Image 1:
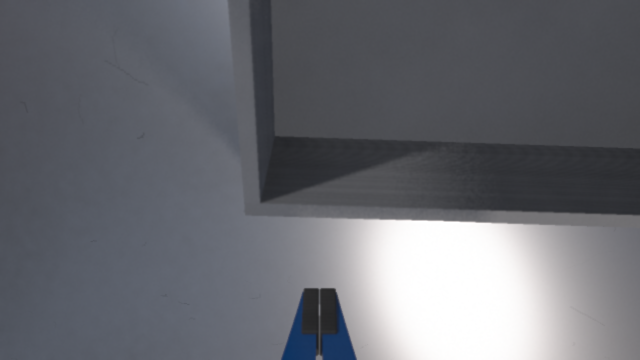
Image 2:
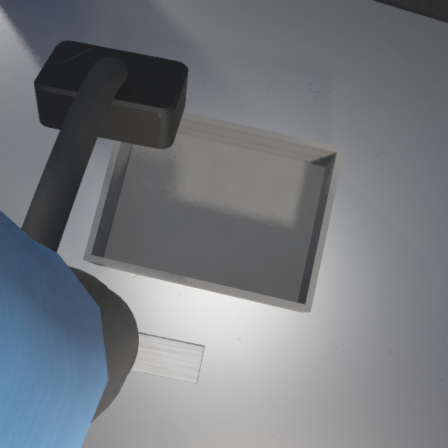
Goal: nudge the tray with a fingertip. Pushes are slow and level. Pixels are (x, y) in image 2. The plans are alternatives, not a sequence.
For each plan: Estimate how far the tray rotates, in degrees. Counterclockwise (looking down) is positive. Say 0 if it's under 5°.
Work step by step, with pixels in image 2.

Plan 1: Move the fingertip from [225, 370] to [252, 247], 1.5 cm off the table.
Center of mass: [215, 210]
Looking along the push, its line passes 2.9 cm right of the center of mass.
Pushing on the right turns it counterclockwise.
Answer: 15

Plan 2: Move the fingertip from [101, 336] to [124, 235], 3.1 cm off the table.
Center of mass: [215, 210]
Looking along the push, its line passes 5.1 cm left of the center of mass.
Pushing on the left turns it clockwise.
Answer: -13

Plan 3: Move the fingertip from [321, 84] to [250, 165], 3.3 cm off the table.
Center of mass: [215, 210]
The line of the push goes through the center of mass.
That leaves almost no lever to turn it.
Answer: 0
